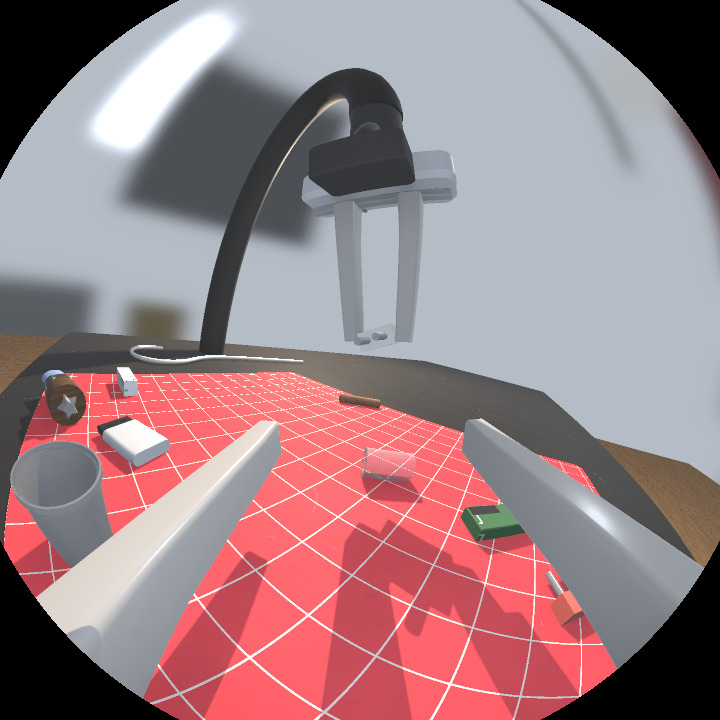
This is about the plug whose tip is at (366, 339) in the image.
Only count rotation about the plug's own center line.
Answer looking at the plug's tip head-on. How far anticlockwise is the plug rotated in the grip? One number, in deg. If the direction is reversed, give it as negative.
15
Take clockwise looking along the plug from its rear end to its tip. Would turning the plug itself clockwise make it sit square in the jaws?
No
